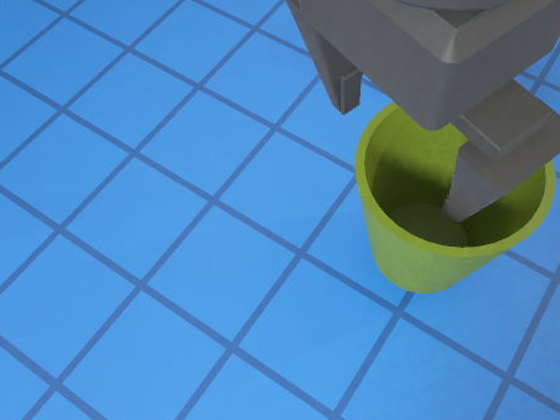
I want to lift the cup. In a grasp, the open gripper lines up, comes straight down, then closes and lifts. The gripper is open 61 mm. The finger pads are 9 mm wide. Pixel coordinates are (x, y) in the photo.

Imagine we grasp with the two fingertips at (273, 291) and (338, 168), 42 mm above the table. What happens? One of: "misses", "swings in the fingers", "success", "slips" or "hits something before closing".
hits something before closing
